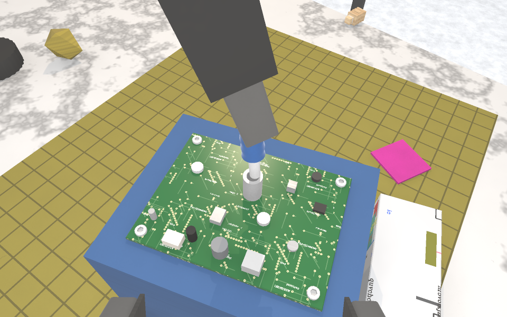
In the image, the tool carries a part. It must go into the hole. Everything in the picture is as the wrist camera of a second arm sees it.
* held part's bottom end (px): [255, 174]
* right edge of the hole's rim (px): [259, 176]
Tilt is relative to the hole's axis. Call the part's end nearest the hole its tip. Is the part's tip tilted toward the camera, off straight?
Yes.
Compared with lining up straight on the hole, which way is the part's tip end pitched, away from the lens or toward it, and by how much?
Toward the lens, 5°
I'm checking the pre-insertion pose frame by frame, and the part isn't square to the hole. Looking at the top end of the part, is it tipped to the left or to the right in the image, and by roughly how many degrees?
To the left, about 5°
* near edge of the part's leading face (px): [254, 179]
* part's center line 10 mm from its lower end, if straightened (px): [255, 162]
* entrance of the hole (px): [252, 175]
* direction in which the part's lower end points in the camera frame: [0.06, 0.69, 0.72]
